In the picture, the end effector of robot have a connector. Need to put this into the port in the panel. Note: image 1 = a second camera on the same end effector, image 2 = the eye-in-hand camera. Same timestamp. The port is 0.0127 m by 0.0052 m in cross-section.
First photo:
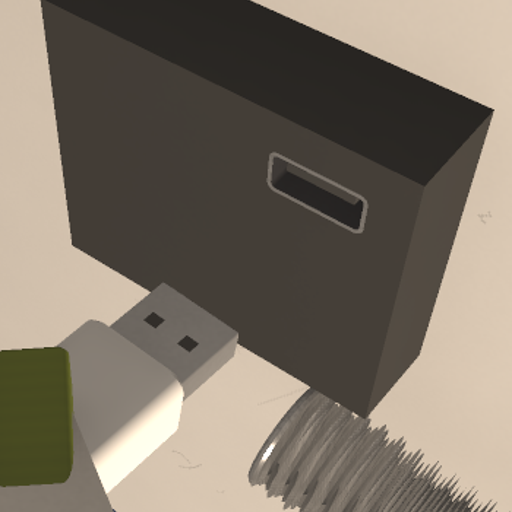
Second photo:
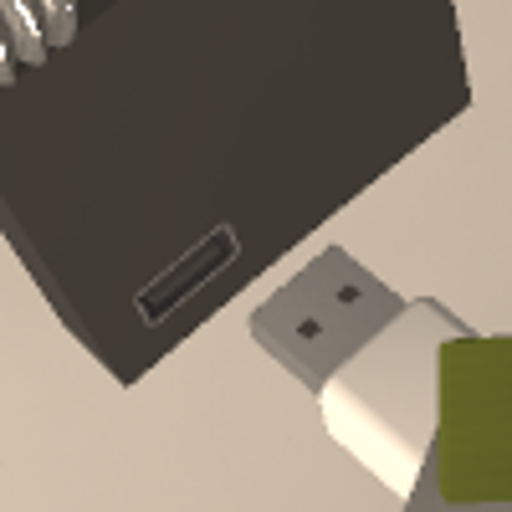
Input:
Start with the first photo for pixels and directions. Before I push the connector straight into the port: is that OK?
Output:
Not yet. Tilt the connector's tail end 4.9° right and 5.4° to the far side, pivoting on its tip. Roll it 2.5° counterclockwise, as seen from its tail end. Shift the connector 9.8 mm to the near side. Then slide it straight in.
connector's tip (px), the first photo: (199, 318)
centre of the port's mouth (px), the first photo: (315, 192)
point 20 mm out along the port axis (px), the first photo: (213, 300)
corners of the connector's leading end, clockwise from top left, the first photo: (163, 280), (240, 332), (234, 356), (160, 305)
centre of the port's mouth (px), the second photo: (188, 274)
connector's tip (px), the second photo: (292, 290)
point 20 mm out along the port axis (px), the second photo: (299, 375)
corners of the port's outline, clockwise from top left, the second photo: (137, 297), (224, 225), (237, 252), (152, 323)
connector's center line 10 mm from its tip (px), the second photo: (361, 349)
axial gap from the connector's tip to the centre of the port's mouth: 17.5 mm
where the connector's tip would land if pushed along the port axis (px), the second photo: (191, 203)
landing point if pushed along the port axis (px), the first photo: (283, 230)
